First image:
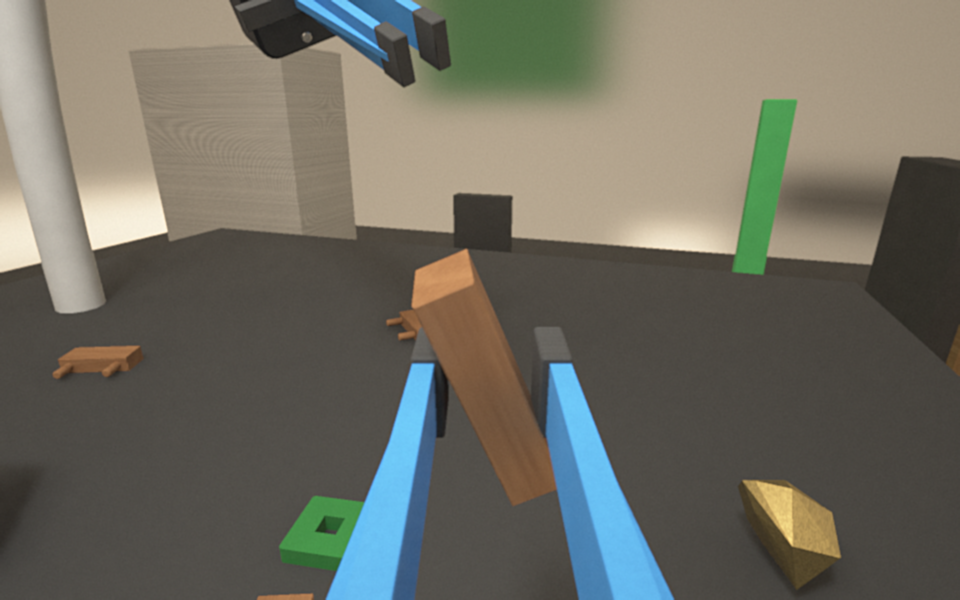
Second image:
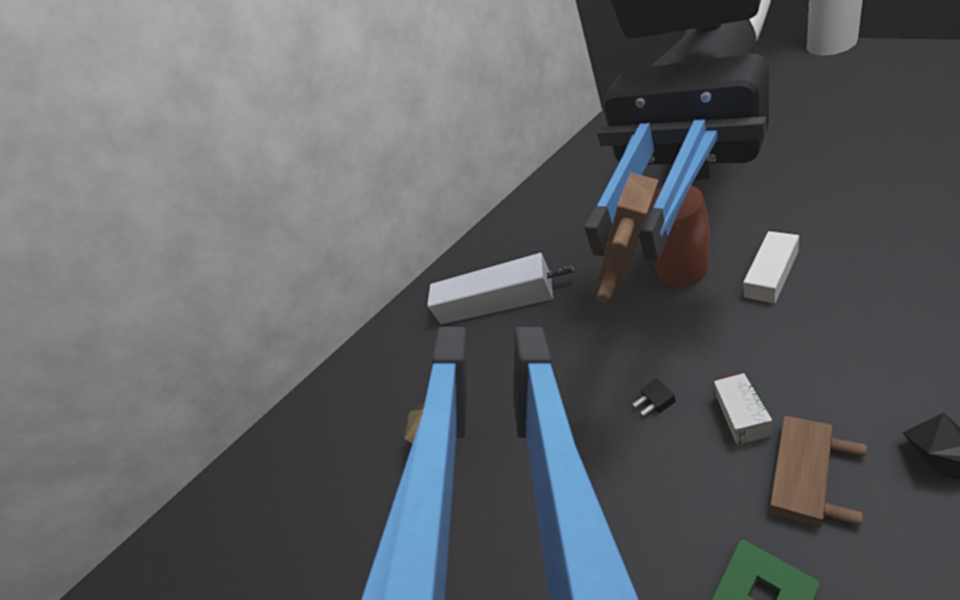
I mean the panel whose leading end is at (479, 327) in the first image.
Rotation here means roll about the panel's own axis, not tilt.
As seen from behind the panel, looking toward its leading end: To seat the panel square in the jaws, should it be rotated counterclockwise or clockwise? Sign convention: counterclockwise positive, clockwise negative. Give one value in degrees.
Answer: -22
